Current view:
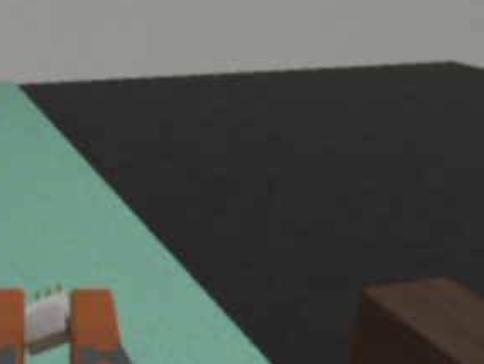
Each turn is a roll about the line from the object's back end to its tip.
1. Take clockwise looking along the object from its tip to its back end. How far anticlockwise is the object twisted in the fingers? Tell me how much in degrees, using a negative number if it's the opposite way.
-23

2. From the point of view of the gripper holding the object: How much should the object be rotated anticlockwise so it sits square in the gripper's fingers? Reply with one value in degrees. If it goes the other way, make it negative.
-23

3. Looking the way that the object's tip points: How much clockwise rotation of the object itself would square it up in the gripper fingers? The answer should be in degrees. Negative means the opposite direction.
23
